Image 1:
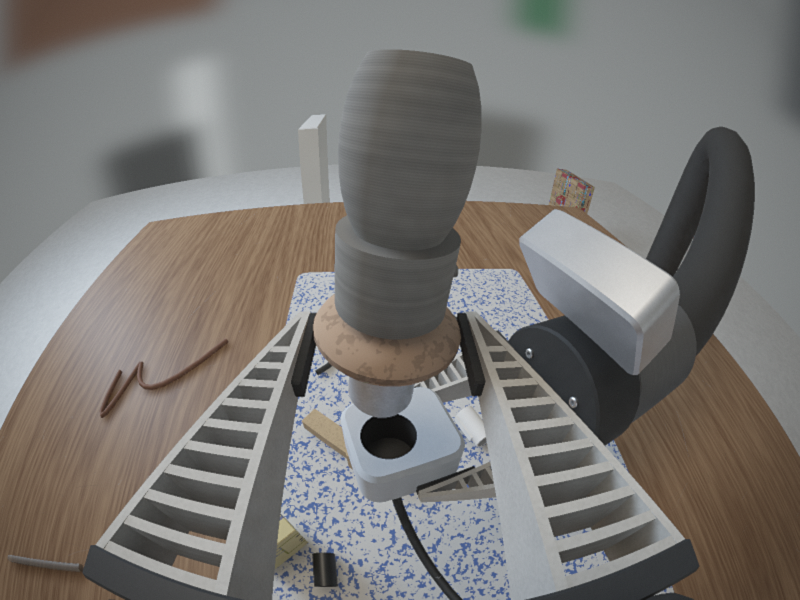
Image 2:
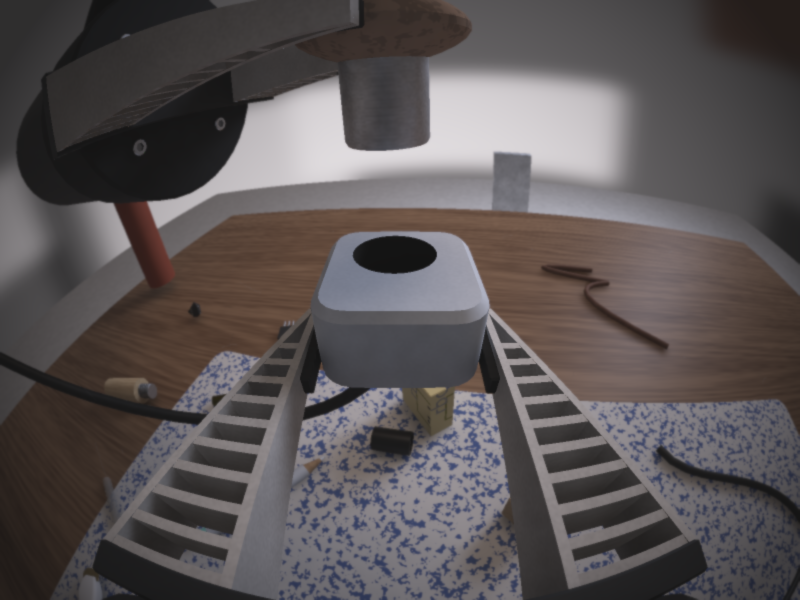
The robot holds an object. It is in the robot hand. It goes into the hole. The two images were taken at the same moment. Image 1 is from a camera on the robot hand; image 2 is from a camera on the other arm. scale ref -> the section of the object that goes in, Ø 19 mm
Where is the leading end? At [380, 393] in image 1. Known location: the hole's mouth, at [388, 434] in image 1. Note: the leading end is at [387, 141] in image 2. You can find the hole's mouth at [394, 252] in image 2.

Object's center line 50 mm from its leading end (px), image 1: [398, 237]
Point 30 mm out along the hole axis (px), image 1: [388, 380]
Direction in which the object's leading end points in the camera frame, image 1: [-0.11, 0.82, 0.57]
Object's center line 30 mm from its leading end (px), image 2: [380, 10]
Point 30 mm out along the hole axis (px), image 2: [394, 128]
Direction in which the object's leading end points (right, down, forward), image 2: [0.04, 0.77, 0.63]
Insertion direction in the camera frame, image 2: [0.00, 0.82, 0.57]
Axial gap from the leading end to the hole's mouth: 26.8 mm
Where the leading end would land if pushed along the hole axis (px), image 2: [389, 247]
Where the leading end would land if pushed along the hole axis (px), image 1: [382, 440]

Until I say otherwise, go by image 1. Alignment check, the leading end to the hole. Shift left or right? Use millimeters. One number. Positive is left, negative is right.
-2.3

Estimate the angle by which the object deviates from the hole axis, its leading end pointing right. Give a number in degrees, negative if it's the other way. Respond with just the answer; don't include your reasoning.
-5

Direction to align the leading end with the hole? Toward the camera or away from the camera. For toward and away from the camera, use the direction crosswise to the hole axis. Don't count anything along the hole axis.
Away

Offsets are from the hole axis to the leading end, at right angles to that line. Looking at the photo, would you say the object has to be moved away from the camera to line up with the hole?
Yes

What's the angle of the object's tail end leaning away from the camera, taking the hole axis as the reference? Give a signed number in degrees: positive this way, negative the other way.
-1

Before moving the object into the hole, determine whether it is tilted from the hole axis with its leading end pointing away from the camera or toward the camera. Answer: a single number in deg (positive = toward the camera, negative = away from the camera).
-1
